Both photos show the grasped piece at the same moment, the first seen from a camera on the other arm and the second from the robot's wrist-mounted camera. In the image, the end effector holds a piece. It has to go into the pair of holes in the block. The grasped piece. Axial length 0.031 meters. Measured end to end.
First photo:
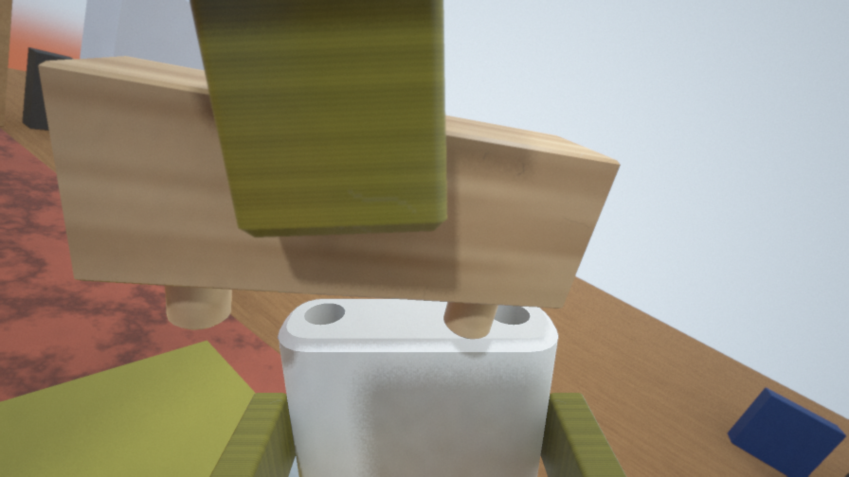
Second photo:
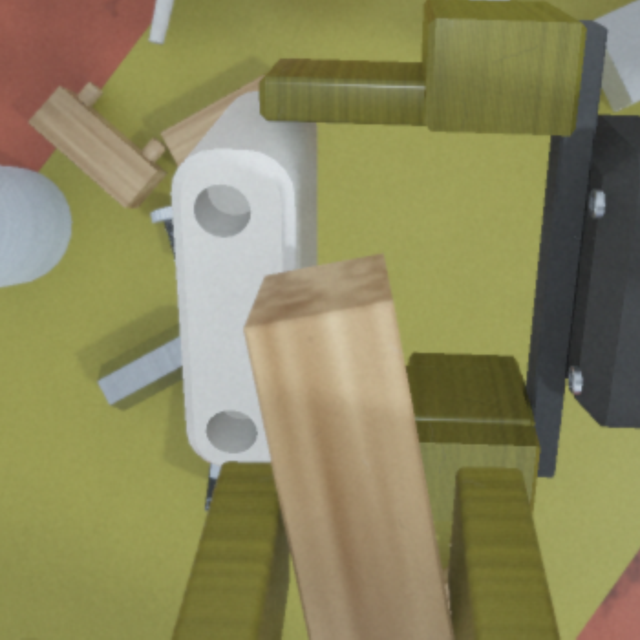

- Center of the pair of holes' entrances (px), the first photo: (417, 313)
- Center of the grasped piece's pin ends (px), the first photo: (344, 320)
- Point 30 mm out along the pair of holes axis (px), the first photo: (417, 173)
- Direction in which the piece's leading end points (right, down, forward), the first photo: [-0.19, 0.90, 0.39]
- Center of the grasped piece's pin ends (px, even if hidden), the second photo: (363, 439)
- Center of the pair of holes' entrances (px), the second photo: (227, 327)
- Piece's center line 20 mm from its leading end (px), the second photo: (366, 517)
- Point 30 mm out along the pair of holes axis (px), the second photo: (178, 454)
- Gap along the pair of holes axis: 12 mm
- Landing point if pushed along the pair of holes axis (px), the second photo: (365, 390)
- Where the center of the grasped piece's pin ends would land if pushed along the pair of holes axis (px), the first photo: (349, 386)

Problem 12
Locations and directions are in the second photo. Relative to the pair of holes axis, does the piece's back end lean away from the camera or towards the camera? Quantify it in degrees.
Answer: 11° towards

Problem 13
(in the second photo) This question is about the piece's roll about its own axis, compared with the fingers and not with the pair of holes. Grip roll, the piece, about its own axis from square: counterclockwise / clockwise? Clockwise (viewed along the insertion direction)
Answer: Counterclockwise

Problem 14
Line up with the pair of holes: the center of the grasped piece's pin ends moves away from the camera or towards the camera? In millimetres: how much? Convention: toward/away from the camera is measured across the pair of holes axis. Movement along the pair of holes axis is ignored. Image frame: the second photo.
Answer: 7 mm towards

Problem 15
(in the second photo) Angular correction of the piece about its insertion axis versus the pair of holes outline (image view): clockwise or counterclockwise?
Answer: clockwise

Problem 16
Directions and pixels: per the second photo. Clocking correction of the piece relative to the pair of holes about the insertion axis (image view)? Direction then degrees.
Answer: CW 11 deg
